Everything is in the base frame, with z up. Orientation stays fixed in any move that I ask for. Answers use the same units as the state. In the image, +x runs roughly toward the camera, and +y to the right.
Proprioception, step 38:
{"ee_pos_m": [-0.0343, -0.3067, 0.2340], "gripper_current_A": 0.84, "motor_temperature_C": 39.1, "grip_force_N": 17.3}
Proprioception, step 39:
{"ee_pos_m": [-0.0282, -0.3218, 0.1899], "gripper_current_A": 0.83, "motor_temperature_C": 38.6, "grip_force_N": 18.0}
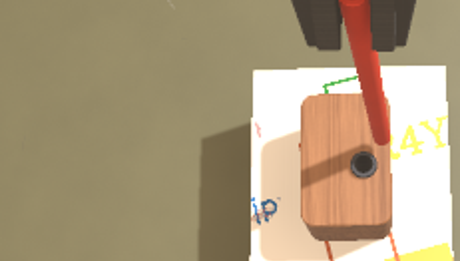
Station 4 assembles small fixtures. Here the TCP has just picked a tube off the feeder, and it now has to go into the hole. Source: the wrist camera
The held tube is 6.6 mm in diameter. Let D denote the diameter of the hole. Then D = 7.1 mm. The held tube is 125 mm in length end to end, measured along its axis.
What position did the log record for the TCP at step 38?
[-0.0343, -0.3067, 0.2340]
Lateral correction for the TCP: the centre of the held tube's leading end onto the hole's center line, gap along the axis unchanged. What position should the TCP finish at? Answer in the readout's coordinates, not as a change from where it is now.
[-0.0204, -0.3289, 0.1899]
